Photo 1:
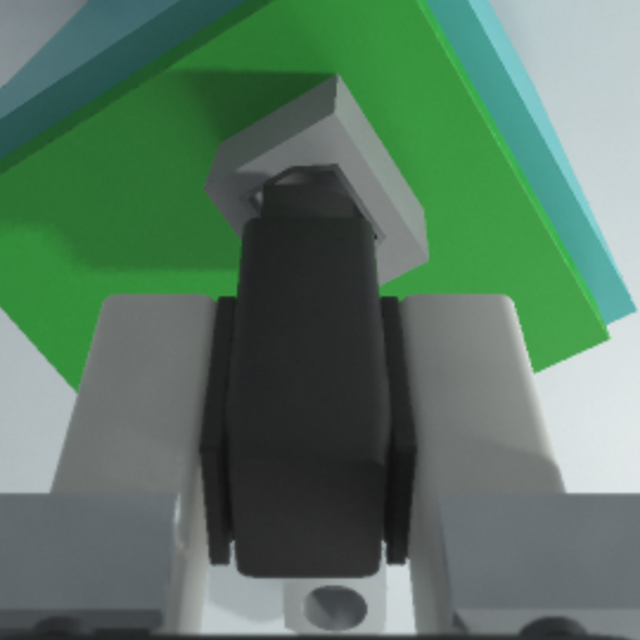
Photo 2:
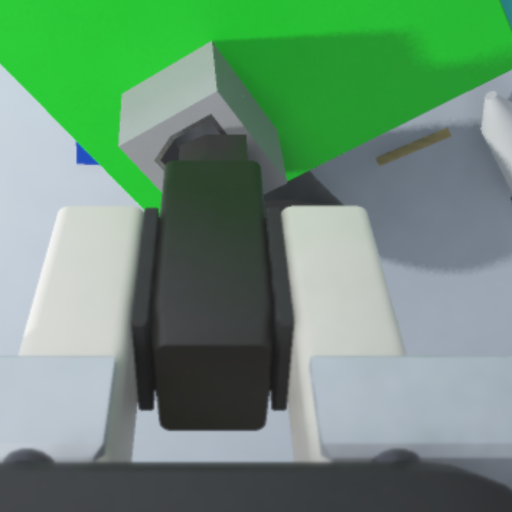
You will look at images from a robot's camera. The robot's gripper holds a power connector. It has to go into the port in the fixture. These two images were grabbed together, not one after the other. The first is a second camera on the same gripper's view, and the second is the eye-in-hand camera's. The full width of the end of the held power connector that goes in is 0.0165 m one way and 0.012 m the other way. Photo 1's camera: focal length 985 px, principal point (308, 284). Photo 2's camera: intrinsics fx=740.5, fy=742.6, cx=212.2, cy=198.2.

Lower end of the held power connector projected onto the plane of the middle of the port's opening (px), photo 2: (212, 163)
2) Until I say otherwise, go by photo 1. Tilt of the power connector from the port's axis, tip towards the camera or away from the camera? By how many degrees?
Towards, 6 degrees
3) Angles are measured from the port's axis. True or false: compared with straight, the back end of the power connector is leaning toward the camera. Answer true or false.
false
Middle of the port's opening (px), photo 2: (205, 165)
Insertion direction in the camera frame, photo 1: [0.05, -0.49, 0.87]
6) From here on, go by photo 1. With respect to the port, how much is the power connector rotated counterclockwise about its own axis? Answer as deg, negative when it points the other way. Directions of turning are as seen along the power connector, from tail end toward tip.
-33
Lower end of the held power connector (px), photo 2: (212, 171)
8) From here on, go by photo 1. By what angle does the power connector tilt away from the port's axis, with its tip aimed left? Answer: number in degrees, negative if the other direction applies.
+4
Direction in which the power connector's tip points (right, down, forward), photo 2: [0.00, -0.59, 0.81]
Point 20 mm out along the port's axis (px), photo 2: (210, 241)
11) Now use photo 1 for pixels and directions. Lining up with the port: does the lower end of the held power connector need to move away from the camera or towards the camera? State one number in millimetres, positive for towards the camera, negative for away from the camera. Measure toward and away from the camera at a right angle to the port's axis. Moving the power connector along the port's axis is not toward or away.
+0.4
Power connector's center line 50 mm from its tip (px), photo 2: (212, 383)
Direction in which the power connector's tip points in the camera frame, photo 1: [0.00, -0.59, 0.81]
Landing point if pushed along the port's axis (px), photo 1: (309, 226)
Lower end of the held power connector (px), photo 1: (308, 234)
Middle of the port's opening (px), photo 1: (317, 225)
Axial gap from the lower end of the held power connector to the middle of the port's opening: 2.3 mm
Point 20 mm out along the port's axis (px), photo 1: (310, 296)
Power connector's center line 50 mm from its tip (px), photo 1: (308, 513)
